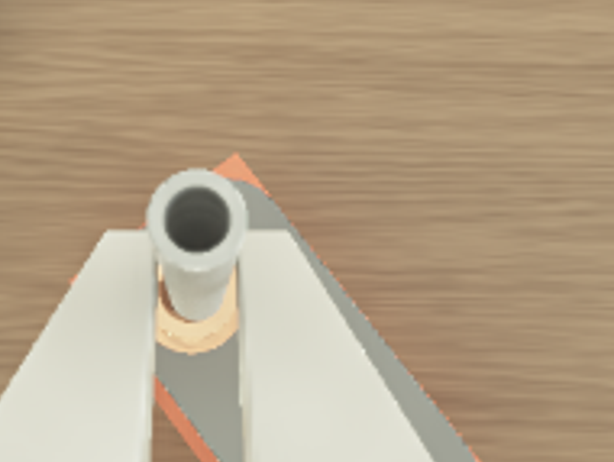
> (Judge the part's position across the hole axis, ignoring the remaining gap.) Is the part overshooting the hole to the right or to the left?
right
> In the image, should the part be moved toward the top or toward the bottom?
Top
